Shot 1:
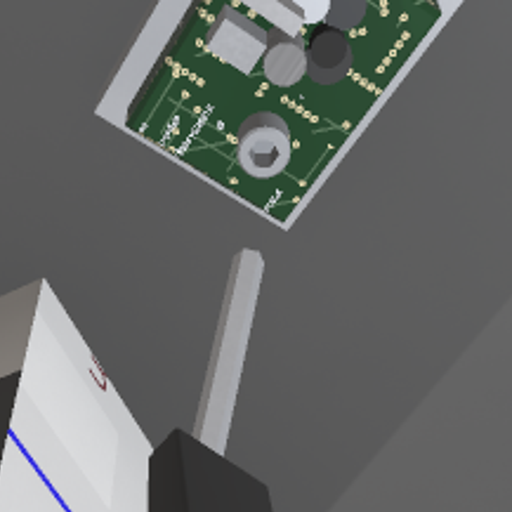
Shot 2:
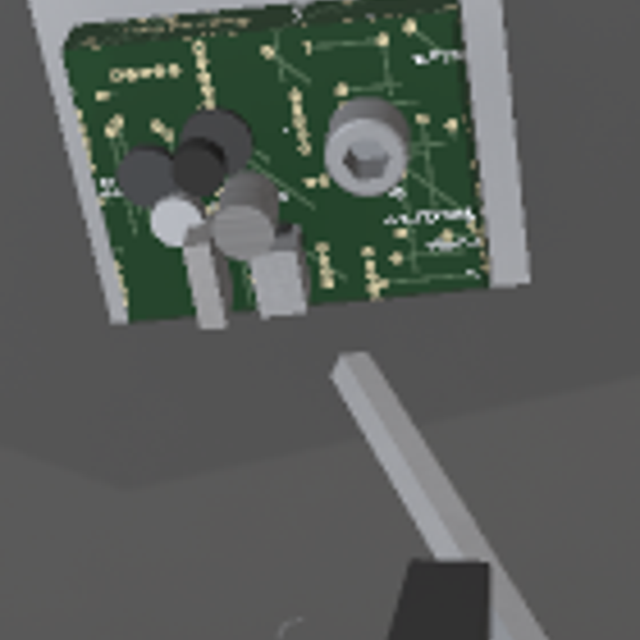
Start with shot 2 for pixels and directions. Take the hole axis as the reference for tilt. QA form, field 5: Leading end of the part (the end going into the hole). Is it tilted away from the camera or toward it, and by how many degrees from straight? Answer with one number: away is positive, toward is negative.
5°
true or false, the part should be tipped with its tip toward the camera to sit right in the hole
true
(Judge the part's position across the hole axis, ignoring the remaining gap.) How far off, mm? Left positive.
-0.7 mm
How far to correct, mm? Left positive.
0.7 mm
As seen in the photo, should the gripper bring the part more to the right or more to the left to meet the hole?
It should bring it more to the left.
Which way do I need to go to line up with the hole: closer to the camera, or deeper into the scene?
Closer to the camera.
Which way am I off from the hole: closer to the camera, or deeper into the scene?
Deeper into the scene.
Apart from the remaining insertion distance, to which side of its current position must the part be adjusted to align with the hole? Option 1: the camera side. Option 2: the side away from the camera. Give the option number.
1
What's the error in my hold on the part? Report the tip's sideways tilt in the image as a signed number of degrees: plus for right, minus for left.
-18°
